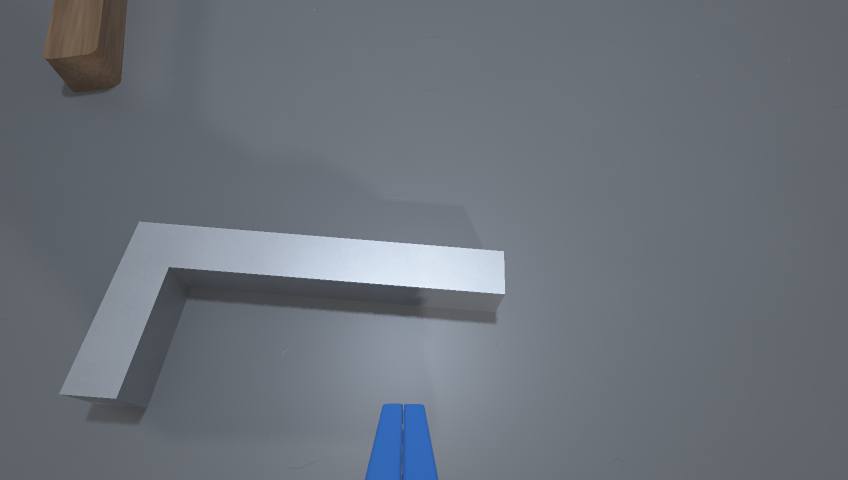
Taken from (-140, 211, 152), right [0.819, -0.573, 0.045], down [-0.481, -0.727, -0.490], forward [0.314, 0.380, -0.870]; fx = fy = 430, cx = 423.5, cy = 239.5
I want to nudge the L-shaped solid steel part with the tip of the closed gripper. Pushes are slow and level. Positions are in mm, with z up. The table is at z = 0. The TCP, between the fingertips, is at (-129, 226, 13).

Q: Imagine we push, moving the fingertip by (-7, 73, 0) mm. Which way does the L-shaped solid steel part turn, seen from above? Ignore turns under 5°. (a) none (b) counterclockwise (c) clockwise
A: b

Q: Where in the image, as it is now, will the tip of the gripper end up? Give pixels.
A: (276, 249)

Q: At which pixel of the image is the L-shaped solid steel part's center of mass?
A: (278, 283)

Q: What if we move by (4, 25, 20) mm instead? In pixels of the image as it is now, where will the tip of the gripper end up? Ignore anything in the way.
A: (366, 321)

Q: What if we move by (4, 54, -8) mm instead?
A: (332, 282)

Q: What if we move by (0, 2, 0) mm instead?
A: (399, 408)

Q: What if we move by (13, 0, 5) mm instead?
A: (438, 386)

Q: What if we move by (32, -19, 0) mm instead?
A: (522, 405)

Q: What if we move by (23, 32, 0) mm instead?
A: (406, 292)

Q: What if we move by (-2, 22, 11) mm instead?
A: (354, 348)
